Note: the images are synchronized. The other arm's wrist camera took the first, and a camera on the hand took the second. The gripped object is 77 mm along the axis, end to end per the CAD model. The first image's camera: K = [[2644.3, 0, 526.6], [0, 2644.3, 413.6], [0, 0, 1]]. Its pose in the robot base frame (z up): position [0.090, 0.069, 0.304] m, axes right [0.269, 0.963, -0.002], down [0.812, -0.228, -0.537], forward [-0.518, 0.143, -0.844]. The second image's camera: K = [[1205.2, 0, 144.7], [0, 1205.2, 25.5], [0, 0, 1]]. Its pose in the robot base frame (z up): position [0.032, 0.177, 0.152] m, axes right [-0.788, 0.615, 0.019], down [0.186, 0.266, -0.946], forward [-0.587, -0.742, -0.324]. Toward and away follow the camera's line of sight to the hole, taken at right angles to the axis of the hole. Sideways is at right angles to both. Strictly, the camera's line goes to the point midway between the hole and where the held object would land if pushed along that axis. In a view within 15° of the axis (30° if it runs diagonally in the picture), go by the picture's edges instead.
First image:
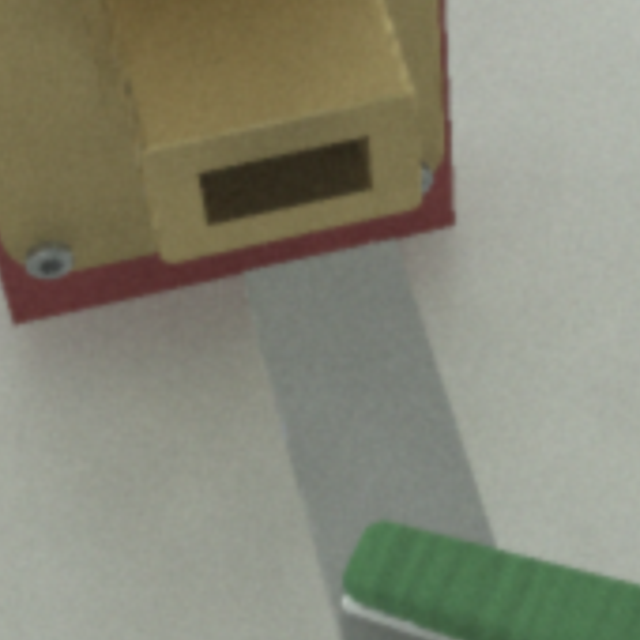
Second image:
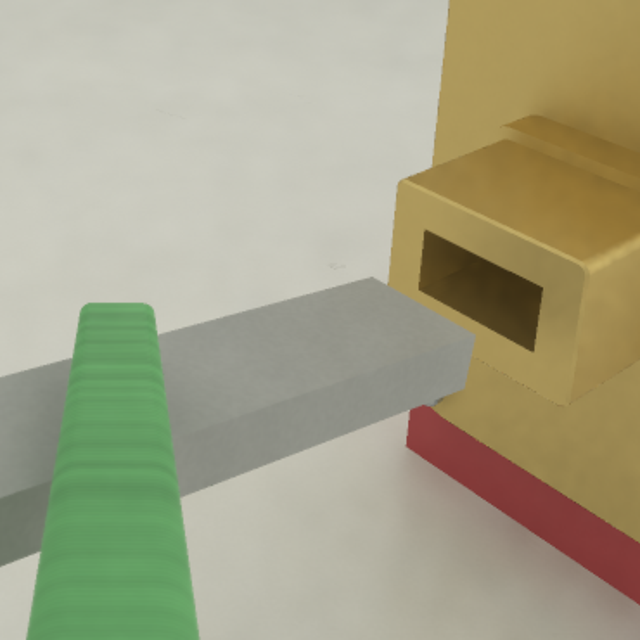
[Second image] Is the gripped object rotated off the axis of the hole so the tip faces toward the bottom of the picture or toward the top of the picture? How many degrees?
down, 6°
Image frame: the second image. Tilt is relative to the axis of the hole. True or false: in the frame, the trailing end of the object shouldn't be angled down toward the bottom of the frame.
False
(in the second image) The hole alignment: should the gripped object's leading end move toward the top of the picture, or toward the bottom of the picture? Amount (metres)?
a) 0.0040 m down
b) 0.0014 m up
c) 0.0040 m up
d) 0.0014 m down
b
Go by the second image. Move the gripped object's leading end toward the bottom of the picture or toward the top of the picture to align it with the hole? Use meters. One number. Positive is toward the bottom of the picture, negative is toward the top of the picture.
-0.0014
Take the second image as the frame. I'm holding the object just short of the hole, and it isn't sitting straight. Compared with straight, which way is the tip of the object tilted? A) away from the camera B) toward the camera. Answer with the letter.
A
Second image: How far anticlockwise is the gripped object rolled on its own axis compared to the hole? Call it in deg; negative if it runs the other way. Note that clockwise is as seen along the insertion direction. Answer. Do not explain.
0
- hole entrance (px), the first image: [287, 181]
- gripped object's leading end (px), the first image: [321, 273]
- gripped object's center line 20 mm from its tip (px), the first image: [360, 405]
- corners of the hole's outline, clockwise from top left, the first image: [198, 173], [368, 135], [373, 189], [207, 226]
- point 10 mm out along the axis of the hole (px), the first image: [307, 250]
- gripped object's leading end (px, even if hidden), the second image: [420, 329]
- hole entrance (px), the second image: [477, 288]
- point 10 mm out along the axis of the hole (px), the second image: [429, 312]
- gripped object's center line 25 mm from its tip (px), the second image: [283, 373]
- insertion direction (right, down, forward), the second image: [0.79, -0.19, 0.59]
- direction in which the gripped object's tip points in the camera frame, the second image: [0.78, -0.05, 0.62]
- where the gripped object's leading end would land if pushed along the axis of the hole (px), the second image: [481, 298]
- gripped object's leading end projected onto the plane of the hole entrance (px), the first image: [295, 185]
